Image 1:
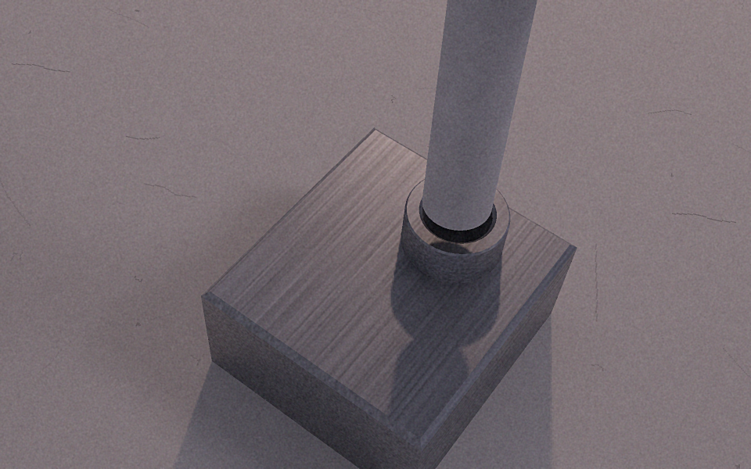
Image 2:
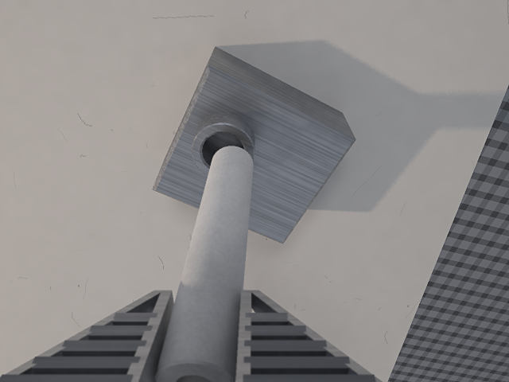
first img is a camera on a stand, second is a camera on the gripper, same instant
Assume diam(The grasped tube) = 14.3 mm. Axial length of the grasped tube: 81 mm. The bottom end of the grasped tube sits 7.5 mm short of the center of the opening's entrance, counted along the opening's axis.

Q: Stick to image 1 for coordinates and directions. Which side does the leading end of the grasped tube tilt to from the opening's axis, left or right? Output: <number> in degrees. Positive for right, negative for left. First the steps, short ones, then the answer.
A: Leading end at (457, 203)
50 mm back along its center line: (491, 5)
If it were straight, that would be at (496, 14)
The difference has a component of 6.8 px left
At about 6.18 px/mm, that's 6.8 / 6.18 = 1.1 mm
Its tail end leans asin(1.1 / 50) = 1° that way, so its leading end points right
So: +1

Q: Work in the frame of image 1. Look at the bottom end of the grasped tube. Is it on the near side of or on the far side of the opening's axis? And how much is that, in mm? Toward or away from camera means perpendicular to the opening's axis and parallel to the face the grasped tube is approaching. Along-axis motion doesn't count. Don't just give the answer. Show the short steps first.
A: Image 1: leading end at (457, 203), opening at (457, 211)
Image 2: leading end at (232, 164), opening at (223, 153)
Let g be the gap along the axis, d the offset away from image 1's camera, and s the offset to the right in image 1
s ≈ -0.5 mm
In image 1 it looks 1.7 mm out along the axis: 0.62 g + 0.79 d = 1.7
In image 2 it looks 3.8 mm across the axis (right is positive): -0.99 d - 0.12 s = 3.8
Solving: g = 7.6 mm, d = -3.8 mm
So: Near side, 3.8 mm

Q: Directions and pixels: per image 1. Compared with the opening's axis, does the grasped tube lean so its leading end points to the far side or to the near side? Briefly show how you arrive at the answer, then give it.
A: If it were straight, the grasped tube would be seen about 39° from end-on
It's seen about 41° from end-on
Its tail end leans 41 - 39 = 2° to the far side, so its leading end points to the near side
So: Near side
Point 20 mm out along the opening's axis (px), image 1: (470, 150)
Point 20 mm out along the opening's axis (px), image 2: (219, 181)
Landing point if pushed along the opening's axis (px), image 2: (233, 155)
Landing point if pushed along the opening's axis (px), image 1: (452, 224)

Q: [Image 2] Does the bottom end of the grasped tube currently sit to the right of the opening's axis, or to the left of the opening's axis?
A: Right

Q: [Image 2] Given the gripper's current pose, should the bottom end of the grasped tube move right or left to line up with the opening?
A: Left
